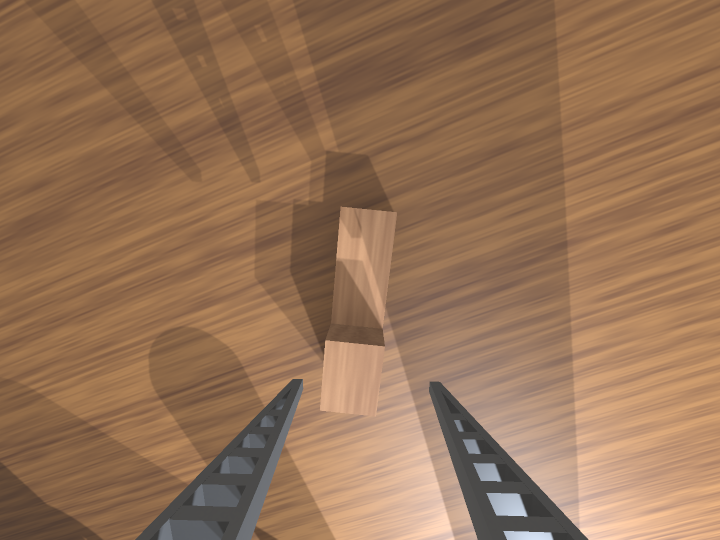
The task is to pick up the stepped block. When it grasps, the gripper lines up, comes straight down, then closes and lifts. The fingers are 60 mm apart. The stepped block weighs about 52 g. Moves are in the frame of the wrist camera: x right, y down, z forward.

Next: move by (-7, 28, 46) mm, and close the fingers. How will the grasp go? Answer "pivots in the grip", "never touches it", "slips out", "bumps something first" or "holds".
never touches it

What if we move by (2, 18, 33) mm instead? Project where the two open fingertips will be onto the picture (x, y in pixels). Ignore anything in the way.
(318, 389) and (417, 391)

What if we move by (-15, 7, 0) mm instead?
(271, 398) and (397, 401)

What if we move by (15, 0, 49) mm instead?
(341, 352) and (432, 353)

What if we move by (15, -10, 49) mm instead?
(341, 336) and (432, 338)
